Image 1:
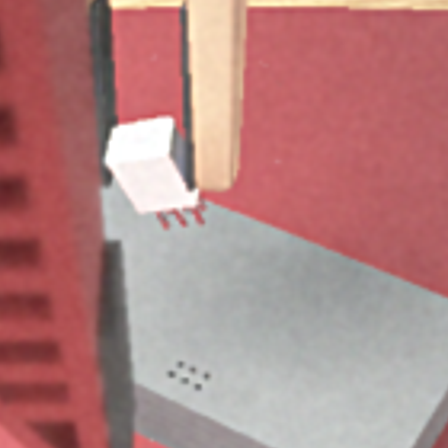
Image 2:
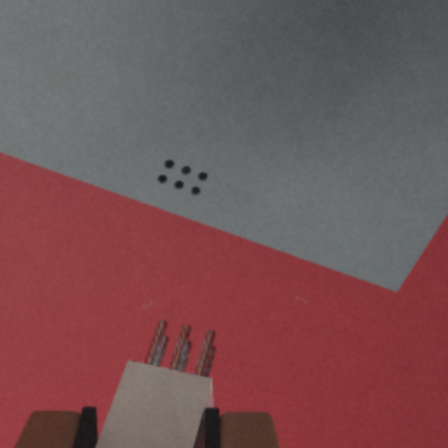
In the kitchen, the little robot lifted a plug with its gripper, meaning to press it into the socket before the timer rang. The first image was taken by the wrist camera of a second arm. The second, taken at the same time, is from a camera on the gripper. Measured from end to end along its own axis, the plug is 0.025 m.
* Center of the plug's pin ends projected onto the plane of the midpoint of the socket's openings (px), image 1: [190, 371]
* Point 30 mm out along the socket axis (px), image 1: [186, 278]
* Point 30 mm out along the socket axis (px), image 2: [185, 273]
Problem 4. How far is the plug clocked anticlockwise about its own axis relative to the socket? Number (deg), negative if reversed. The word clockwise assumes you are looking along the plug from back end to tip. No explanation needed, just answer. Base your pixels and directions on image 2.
24
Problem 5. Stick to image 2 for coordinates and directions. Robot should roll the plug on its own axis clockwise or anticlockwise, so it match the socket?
clockwise
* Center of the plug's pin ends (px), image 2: [187, 335]
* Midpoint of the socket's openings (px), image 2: [182, 177]
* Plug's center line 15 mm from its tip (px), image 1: [157, 171]
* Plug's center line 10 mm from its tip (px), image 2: [167, 397]
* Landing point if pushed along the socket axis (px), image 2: [183, 173]
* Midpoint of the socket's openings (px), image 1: [189, 374]
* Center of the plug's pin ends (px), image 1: [185, 217]
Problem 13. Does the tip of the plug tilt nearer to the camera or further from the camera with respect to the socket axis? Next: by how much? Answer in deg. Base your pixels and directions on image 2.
14° nearer
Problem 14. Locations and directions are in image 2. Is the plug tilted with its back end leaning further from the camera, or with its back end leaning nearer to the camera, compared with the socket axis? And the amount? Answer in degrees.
14° further
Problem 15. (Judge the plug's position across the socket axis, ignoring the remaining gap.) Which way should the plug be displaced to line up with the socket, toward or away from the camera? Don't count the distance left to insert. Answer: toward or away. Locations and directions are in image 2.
away
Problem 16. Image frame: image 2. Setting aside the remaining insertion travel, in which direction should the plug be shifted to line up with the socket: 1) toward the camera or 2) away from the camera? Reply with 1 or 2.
2
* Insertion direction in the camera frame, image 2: [0.00, -0.40, 0.92]
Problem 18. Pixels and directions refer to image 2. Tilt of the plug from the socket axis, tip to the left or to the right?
Right
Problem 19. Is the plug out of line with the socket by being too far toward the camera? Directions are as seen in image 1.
No
